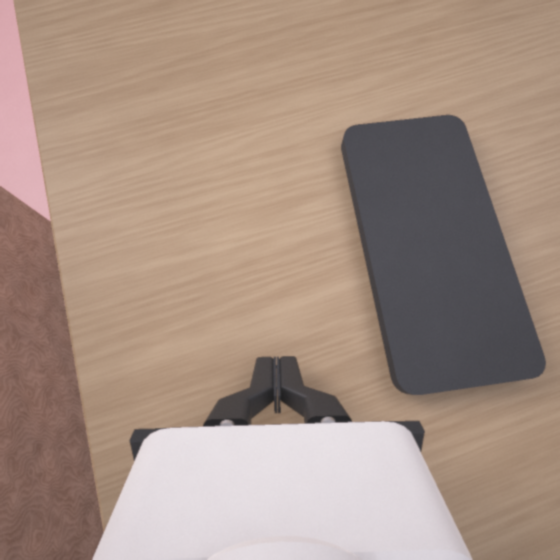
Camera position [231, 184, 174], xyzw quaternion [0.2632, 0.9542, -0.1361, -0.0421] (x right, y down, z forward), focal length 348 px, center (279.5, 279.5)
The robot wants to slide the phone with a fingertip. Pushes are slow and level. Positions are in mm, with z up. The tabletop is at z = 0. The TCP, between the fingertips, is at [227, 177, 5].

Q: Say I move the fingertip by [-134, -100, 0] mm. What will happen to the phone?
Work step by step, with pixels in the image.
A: The push goes from [276, 364] to [382, 99].
In the image, it goes mostly up.
The center of mass is at [431, 241].
The push's line passes left of the center of mass.
Pushing up, left of the center of mass, turns it clockwise.
Answer: It slides, and turns clockwise by about 20° (seen from above).

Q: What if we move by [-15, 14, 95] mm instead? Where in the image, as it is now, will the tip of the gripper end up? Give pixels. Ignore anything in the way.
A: [370, 364]
